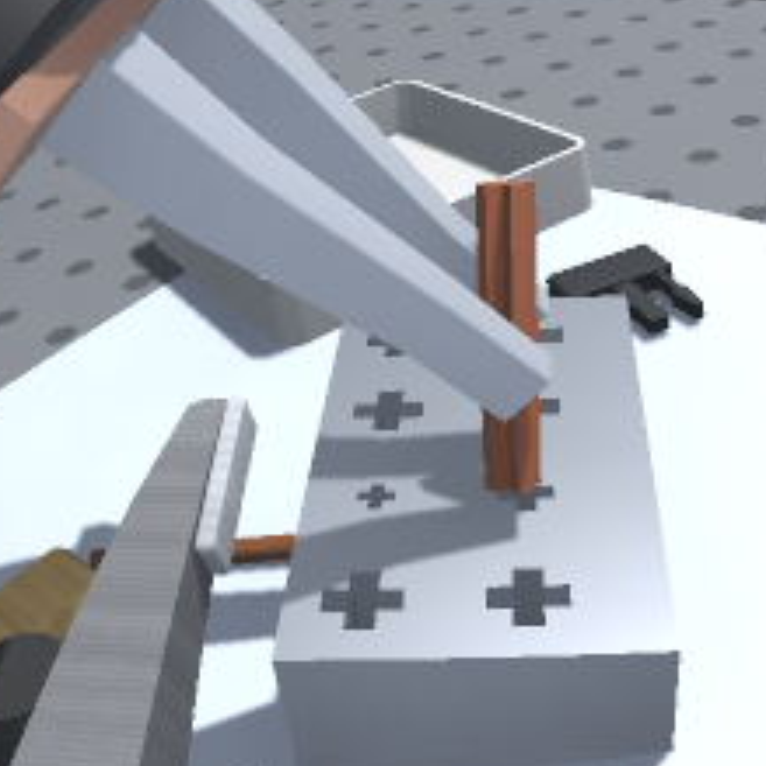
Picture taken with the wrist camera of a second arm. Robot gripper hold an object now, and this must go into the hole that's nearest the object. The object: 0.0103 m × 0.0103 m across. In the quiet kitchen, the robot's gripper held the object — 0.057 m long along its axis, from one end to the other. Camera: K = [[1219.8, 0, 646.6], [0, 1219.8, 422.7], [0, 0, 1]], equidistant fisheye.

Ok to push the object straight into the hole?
Not yet. Swing the object's back end 20.1° nearer to the camera, pivoting on its tip. Twist it 29.5° clockwise, as seen from its back end. Shift the object 0.25 cm to the right and 0.09 cm further from the camera. Then slide it straight in.
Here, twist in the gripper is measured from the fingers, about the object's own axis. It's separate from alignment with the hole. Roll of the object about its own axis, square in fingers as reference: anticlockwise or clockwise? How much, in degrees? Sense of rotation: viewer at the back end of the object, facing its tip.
29.5° anticlockwise
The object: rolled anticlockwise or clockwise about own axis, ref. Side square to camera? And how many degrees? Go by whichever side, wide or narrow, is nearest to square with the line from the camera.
28.3° anticlockwise
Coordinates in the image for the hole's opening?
(526, 492)
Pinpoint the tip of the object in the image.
(513, 485)
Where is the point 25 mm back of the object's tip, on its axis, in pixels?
(509, 357)
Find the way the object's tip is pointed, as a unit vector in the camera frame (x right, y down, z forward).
[0.00, 0.97, 0.26]
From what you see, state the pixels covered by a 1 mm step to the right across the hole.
5.2
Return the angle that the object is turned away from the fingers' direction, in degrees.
48.9
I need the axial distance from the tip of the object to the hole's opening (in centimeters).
0.26
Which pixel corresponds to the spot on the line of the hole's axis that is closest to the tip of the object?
(525, 482)
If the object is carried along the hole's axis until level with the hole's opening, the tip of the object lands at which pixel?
(513, 496)
